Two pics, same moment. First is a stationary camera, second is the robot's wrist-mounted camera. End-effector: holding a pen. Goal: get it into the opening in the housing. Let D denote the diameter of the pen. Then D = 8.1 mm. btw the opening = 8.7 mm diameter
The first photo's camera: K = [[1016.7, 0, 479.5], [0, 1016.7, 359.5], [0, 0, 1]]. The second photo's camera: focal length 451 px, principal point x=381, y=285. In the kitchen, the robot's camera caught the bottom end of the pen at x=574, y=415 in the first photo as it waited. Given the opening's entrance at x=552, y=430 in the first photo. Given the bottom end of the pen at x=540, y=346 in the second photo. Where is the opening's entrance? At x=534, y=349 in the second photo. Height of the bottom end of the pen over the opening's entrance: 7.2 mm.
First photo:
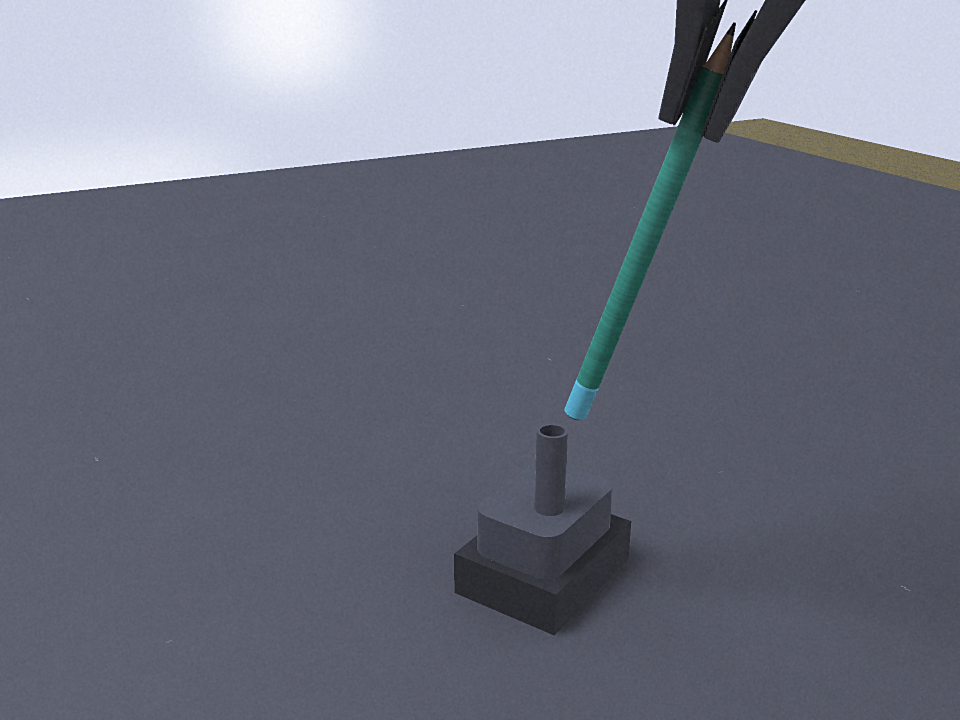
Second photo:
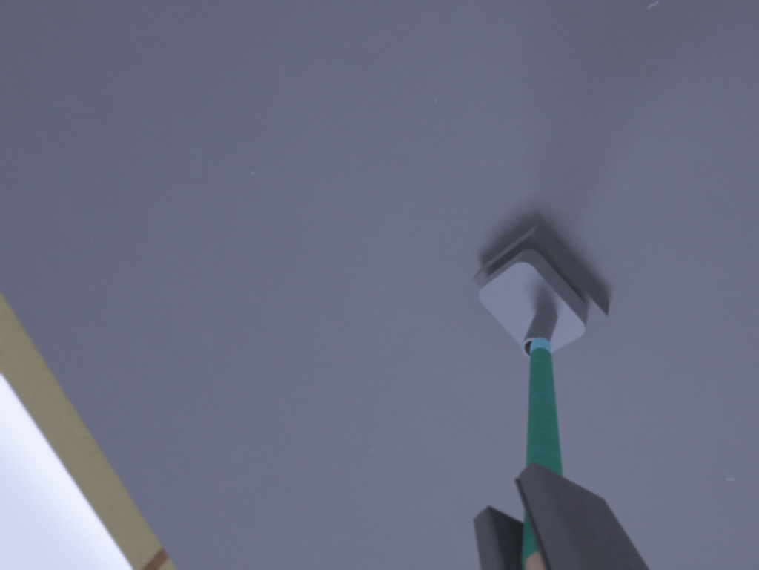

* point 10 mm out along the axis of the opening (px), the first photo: x=553, y=405
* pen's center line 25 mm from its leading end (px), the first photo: x=599, y=355
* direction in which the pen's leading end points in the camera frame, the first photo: [-0.29, 0.83, 0.47]
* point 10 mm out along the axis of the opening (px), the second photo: x=529, y=361
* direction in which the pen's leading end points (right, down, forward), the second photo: [0.32, -0.19, 0.93]
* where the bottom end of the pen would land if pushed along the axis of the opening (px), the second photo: x=543, y=337
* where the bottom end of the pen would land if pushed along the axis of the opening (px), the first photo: x=573, y=433

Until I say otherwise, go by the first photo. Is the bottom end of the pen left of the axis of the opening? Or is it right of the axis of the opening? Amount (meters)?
0.0075 m right

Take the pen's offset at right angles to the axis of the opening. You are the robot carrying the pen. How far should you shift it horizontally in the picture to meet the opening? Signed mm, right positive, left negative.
-7.5 mm

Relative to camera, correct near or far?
Far

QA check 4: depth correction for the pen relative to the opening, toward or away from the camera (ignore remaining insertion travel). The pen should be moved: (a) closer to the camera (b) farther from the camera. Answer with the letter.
b

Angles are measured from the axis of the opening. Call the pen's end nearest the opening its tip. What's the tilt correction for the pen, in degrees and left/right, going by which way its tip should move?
17° right

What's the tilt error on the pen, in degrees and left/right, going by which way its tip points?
17° left

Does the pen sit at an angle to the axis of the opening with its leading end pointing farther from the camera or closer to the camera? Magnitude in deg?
5 degrees farther

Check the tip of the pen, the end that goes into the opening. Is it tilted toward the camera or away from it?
Away from it
